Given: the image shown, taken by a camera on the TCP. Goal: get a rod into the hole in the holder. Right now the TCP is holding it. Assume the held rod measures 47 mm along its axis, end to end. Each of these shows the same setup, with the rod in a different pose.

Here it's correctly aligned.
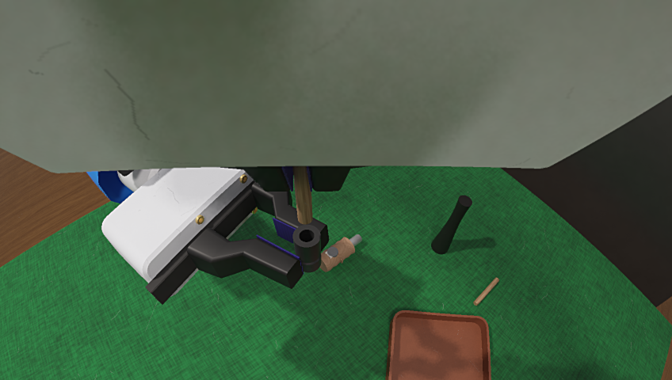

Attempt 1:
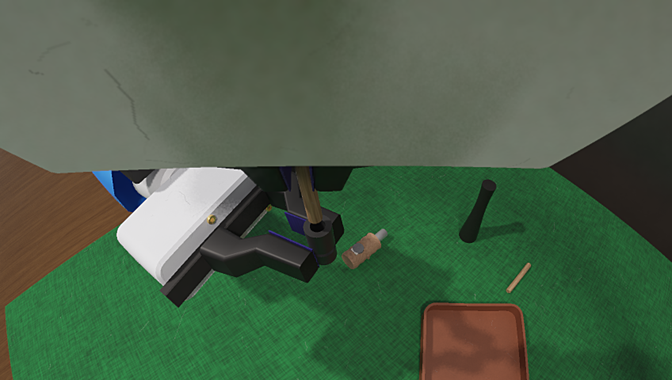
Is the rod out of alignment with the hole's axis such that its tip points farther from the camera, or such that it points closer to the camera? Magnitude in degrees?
Farther, 1.2°
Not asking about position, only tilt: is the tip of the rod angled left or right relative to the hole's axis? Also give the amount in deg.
Right, 0.3°
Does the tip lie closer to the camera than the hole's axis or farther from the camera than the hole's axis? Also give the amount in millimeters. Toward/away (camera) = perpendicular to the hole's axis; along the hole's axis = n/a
Farther, 0.1 mm
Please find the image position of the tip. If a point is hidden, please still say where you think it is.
(315, 218)
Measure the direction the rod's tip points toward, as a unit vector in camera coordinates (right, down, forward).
[0.10, 0.66, 0.74]
